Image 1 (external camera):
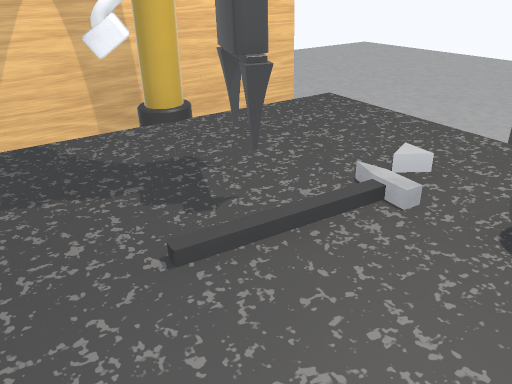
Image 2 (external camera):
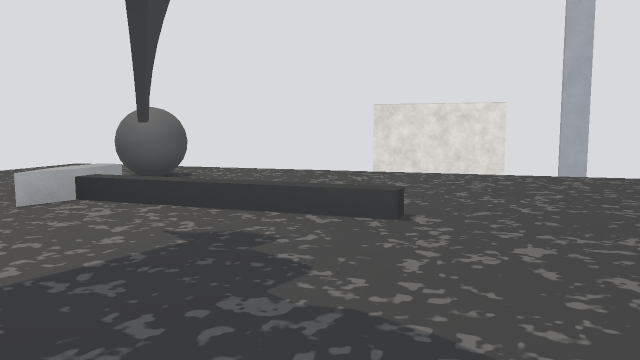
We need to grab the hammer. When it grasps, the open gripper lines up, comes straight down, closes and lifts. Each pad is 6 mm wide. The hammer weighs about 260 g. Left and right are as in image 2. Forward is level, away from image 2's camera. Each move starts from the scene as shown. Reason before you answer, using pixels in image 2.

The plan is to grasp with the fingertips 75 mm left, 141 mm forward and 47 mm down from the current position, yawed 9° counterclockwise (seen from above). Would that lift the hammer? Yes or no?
Open fingertips: [6, 196] and [104, 183]
Their height above the table: 5 mm
Way in: clear.
The fingers overlap it by 16 mm from their tips.
They meet a corner or a slope.
That's too steep for friction to hold.
Answer: No

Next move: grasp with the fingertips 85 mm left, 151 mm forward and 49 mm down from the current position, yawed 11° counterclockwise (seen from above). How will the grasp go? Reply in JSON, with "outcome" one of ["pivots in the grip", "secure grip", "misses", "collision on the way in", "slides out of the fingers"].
Open fingertips: [2, 197] and [96, 184]
Their height above the table: 3 mm
Way in: clear.
Between the pads: nothing. They close 11 mm to the side of it.
Answer: {"outcome": "misses"}

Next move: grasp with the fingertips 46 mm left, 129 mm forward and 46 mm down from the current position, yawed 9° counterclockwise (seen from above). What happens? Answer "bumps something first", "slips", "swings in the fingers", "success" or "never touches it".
Open fingertips: [41, 197] and [136, 183]
Their height above the table: 6 mm
Way in: clear.
The fingers overlap it by 10 mm from their tips.
Width at the pads: 18 mm
Once gripped, the pads press on it head-on.
Weight: about 260 g
Center of mass: [97, 183], 2 mm horizontally from the middle of where it's gripped
The pads can hold that.
Answer: success

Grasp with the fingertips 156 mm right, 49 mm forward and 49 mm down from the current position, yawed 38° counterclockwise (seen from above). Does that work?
Open fingertips: [391, 202] and [426, 227]
Their height above the table: 3 mm
Way in: clear.
The fingers overlap it by 13 mm from their tips.
They only catch its edge, so the first finger pushes it aside.
Answer: No.
